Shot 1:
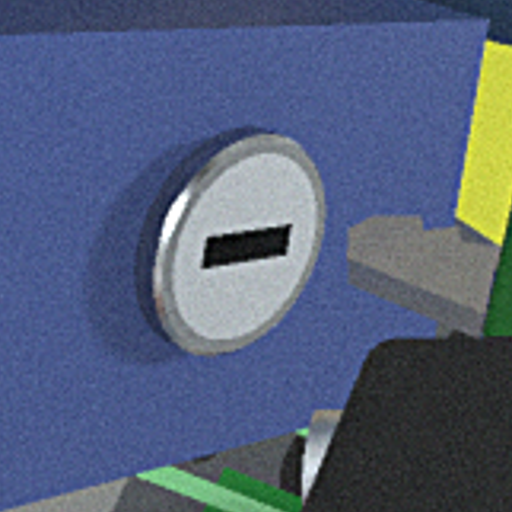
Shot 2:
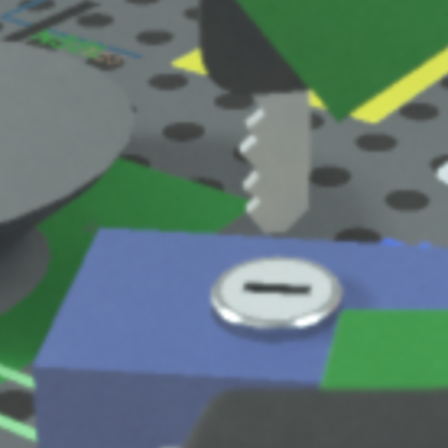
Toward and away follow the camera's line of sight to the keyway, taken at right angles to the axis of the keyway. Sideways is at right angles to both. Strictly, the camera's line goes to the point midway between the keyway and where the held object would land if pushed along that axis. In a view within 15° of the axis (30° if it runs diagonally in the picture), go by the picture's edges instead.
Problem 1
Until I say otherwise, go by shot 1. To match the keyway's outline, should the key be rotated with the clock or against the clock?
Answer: with
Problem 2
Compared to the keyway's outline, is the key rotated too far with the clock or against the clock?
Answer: against
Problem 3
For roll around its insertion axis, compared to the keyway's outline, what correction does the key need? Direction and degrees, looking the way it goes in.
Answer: Clockwise 17°
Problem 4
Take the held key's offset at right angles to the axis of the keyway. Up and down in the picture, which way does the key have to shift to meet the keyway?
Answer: Down
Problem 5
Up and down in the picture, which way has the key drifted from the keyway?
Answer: Up
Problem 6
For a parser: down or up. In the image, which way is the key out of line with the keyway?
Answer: up
